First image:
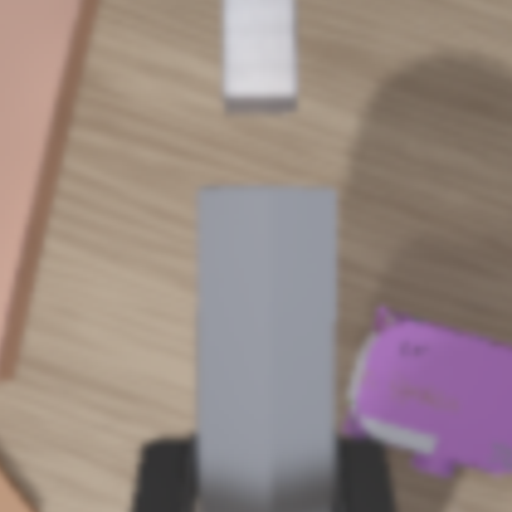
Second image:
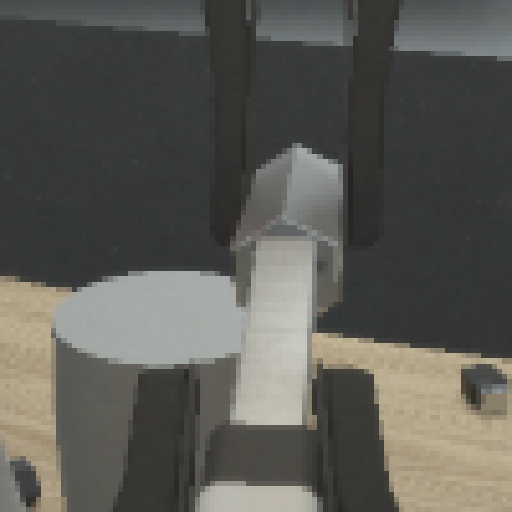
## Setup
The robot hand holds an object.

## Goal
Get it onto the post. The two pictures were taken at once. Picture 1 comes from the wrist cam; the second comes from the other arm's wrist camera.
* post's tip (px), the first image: (260,104)
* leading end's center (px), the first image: (264,186)
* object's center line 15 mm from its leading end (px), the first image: (263,355)
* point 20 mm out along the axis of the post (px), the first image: (262,337)
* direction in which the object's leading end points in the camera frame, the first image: [0.00, -1.00, 0.08]
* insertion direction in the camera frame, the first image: [0.00, -0.97, 0.24]
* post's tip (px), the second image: (286,264)
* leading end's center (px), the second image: (285,275)
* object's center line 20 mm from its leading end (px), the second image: (294,227)
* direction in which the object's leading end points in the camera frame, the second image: [-0.07, 0.10, -0.99]
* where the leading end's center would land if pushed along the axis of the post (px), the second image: (283,301)
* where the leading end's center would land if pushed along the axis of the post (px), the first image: (263,116)
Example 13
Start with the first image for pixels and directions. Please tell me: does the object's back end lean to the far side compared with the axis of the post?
yes
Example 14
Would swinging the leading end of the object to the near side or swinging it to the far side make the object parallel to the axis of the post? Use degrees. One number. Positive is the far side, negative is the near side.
9
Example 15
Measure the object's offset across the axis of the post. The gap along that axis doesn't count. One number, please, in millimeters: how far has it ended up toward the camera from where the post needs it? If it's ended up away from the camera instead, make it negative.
-4 mm
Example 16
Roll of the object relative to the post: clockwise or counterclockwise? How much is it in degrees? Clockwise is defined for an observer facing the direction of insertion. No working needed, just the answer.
counterclockwise, 25°
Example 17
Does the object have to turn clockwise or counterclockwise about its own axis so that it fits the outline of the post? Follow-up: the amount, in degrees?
clockwise, 25°
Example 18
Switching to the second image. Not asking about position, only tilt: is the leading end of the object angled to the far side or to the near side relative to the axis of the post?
near side
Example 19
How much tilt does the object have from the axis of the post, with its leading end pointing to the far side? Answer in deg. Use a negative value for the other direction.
-9
